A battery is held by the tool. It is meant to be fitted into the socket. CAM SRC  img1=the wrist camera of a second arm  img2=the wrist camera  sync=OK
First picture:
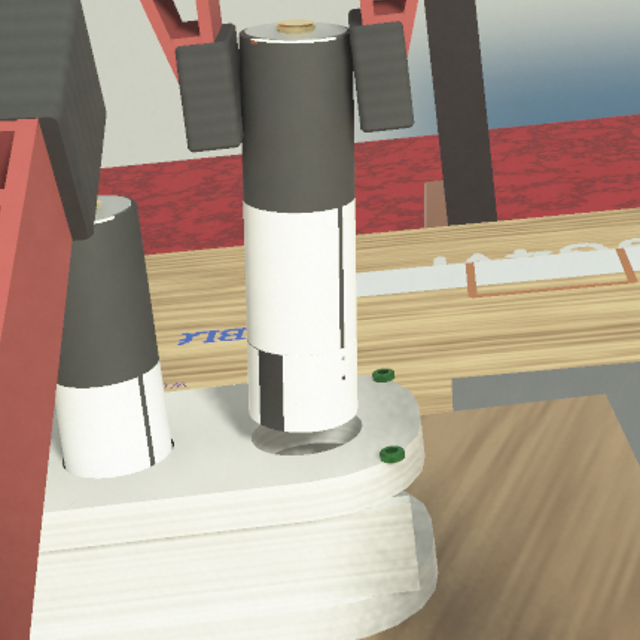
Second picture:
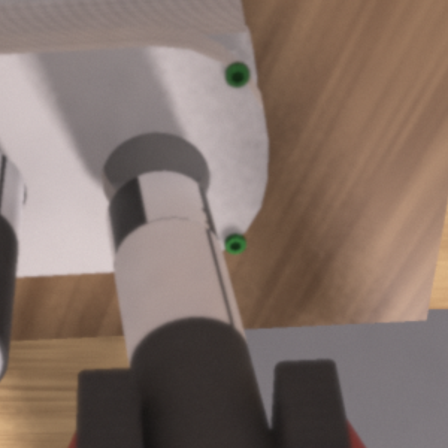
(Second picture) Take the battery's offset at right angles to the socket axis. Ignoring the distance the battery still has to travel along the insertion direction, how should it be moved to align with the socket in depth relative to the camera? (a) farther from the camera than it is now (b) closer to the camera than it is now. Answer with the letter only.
b

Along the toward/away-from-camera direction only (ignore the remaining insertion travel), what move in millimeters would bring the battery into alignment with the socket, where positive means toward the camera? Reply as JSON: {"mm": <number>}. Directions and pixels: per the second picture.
{"mm": 4}

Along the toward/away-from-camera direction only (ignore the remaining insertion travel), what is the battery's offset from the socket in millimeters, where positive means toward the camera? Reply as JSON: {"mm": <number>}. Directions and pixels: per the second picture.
{"mm": -4}

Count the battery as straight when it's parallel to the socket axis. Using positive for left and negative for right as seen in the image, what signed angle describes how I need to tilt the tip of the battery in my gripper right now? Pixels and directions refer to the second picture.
-6°

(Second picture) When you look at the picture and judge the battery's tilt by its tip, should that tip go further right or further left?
The tip should go further right.

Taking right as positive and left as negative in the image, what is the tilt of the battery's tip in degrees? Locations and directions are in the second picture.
-6°
